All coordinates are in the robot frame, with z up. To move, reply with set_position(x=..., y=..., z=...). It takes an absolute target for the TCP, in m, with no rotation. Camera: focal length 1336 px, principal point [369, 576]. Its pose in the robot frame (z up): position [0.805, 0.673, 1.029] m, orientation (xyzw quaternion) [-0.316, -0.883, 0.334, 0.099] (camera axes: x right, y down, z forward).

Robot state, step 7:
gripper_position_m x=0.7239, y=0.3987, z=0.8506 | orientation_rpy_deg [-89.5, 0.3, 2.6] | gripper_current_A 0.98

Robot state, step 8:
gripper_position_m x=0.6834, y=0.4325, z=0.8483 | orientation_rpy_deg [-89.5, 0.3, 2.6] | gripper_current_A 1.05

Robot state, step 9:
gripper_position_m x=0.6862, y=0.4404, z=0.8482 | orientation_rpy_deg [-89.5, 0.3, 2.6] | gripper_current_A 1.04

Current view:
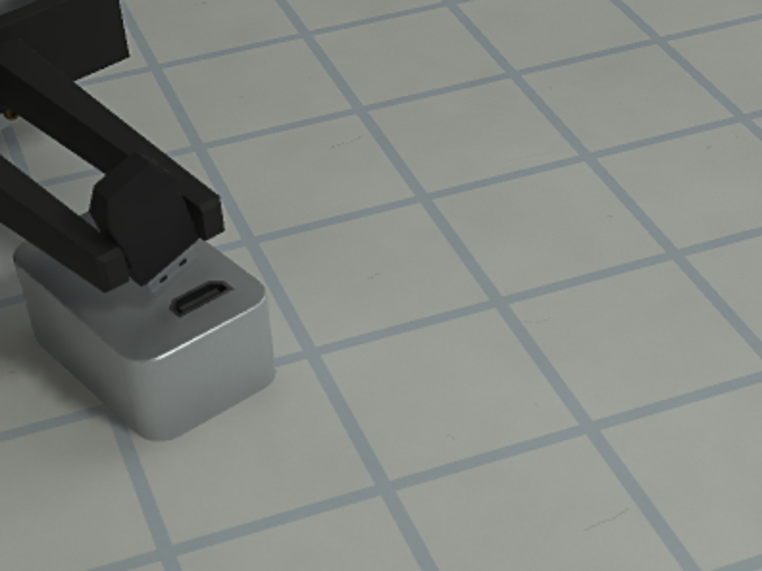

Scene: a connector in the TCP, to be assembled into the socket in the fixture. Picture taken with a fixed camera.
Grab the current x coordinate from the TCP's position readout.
0.6862 m
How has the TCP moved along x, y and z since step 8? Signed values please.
x=0.0028, y=0.0079, z=-0.0001
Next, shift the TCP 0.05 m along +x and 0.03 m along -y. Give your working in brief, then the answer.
Now at x=0.6862, y=0.4404, z=0.8482
Move by x=0.0500, y=-0.0300, z=0.0000
x: 0.6862 + 0.0500 = 0.7362
y: 0.4404 - 0.0300 = 0.4104
z: 0.8482 + 0.0000 = 0.8482
Answer: set_position(x=0.7362, y=0.4104, z=0.8482)
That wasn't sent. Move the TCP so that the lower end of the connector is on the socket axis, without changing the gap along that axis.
set_position(x=0.6815, y=0.4429, z=0.8482)
